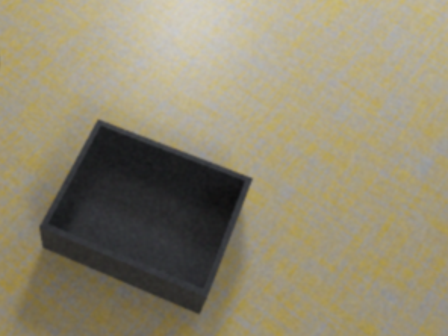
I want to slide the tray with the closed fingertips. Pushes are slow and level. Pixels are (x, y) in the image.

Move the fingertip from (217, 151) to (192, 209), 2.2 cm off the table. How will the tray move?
It slides, and turns clockwise by about 20° (seen from above).
